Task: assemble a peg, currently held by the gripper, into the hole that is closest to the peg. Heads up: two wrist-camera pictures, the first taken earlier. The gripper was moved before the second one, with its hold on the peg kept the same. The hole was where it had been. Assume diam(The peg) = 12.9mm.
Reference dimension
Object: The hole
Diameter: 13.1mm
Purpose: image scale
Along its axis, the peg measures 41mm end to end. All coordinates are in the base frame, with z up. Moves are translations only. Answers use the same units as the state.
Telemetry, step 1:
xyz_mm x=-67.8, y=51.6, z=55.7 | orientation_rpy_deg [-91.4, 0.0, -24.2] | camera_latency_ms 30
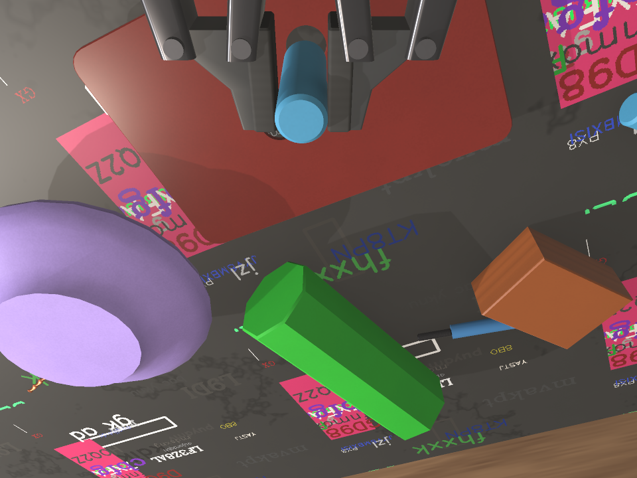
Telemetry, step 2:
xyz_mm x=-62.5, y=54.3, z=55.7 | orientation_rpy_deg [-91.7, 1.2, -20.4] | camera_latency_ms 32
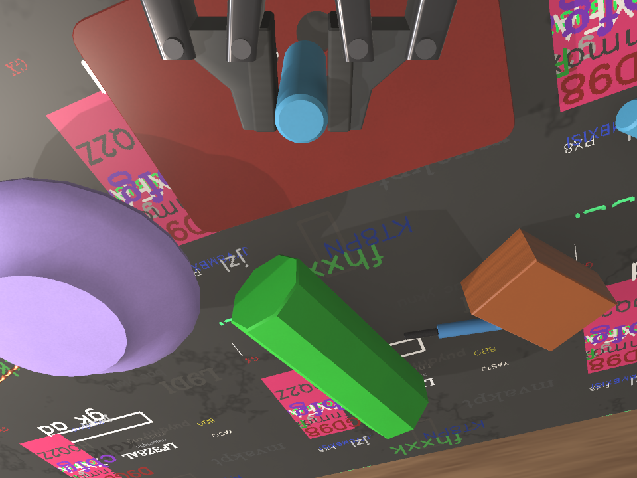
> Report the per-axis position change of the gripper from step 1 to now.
x=5.3, y=2.7, z=0.0

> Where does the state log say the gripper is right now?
x=-62.5, y=54.3, z=55.7

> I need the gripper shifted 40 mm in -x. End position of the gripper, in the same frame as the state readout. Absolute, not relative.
x=-102.5, y=54.3, z=55.7
